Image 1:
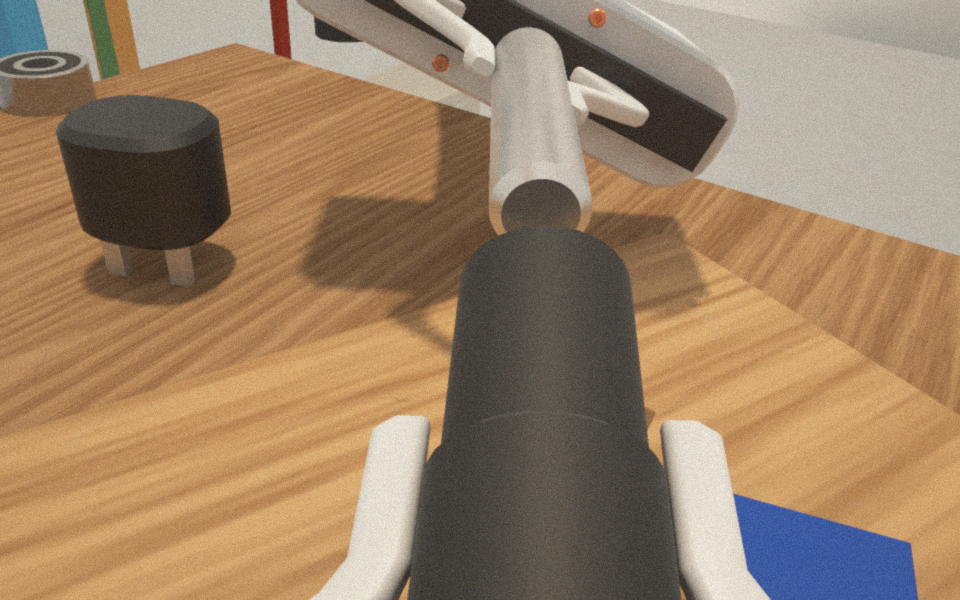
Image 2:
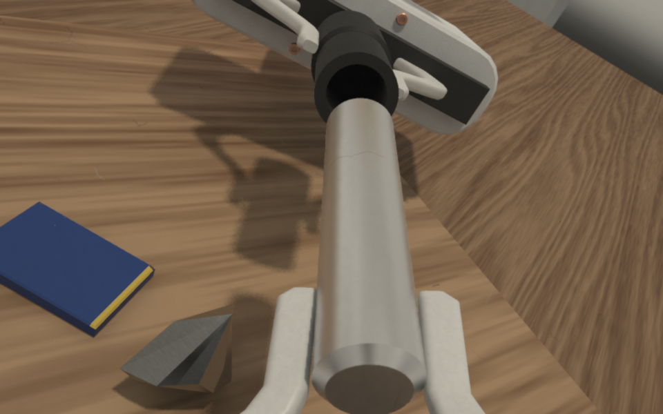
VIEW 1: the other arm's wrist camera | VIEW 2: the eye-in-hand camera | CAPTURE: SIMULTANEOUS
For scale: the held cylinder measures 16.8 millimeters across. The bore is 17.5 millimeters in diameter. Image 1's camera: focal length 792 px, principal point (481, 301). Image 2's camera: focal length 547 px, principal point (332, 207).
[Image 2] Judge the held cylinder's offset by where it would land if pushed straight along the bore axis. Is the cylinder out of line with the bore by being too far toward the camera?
No
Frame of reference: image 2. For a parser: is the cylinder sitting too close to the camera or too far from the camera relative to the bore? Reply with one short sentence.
It is too far from the camera.
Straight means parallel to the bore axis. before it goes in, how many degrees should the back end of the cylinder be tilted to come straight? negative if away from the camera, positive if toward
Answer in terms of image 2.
+9°
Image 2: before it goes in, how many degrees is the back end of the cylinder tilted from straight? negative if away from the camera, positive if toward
-9°
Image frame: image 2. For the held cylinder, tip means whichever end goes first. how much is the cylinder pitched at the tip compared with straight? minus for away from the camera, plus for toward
+9°
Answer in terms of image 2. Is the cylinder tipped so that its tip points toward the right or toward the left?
Its tip points toward the right.
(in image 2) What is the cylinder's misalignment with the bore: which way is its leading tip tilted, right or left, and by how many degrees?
Right, 4 degrees
